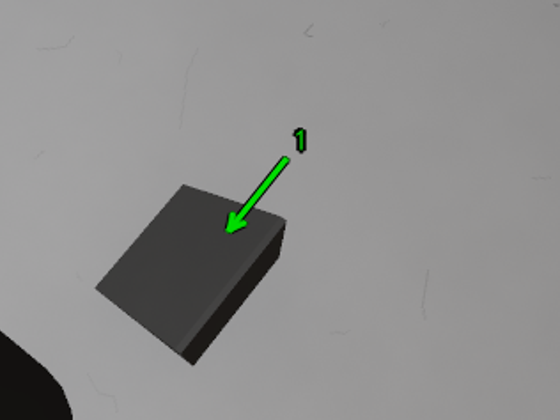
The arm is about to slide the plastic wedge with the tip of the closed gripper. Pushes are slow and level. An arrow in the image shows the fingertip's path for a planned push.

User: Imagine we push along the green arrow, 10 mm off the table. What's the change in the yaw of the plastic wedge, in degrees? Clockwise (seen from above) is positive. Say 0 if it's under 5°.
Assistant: 0
